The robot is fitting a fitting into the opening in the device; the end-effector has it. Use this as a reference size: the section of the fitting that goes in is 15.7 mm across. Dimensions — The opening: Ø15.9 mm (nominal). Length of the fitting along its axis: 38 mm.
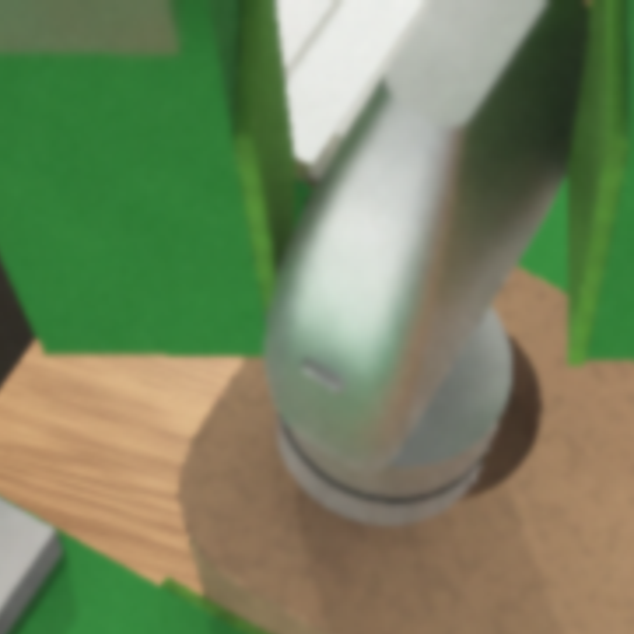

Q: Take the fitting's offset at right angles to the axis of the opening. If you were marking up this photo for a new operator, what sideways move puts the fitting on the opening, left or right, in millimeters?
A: Right, 4.0 mm

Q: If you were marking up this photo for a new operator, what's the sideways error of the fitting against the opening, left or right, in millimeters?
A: Left, 4.0 mm

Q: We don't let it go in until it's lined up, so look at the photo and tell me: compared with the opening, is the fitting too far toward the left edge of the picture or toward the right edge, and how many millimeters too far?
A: Toward the left edge, 4.0 mm

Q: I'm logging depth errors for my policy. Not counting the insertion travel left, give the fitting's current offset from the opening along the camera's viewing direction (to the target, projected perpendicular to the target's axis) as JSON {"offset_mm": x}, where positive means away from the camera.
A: {"offset_mm": -3.0}

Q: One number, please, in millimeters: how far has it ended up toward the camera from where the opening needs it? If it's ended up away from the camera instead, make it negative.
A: +3.0 mm

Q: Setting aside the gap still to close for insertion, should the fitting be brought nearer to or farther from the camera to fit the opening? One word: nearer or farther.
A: farther

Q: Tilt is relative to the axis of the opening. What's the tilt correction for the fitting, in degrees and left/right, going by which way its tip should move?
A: 6° right

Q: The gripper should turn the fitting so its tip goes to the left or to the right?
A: So the tip goes to the right.

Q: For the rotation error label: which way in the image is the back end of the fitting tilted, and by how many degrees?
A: Right, 6°
